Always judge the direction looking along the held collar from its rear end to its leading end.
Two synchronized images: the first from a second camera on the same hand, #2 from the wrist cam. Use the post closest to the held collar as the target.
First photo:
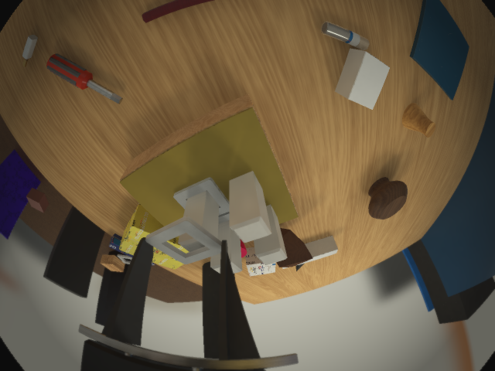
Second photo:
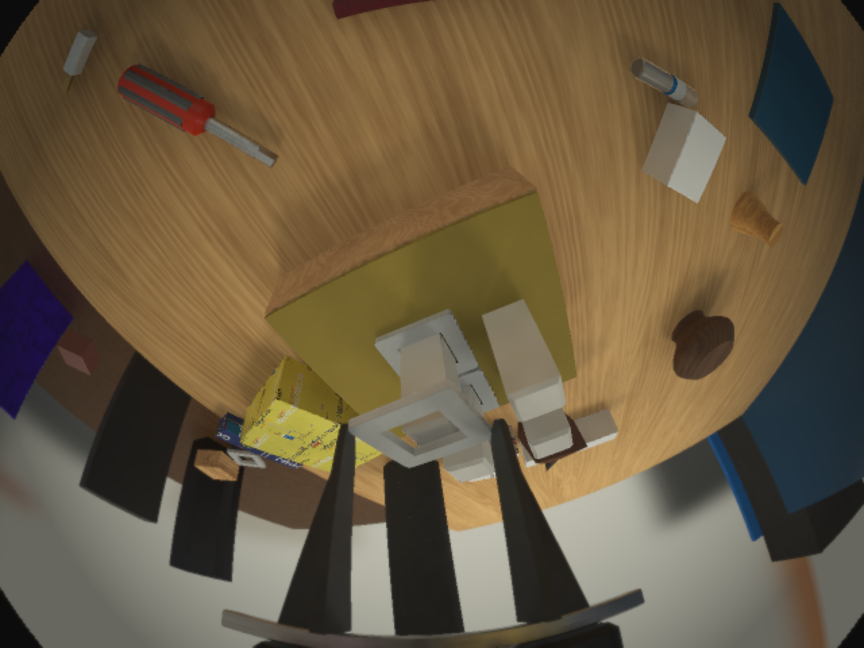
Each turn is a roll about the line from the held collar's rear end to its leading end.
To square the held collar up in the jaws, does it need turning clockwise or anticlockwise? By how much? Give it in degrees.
Clockwise, 29.9 degrees
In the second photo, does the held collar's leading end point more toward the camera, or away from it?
Away
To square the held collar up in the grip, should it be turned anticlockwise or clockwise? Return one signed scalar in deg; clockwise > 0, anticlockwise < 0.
29.9
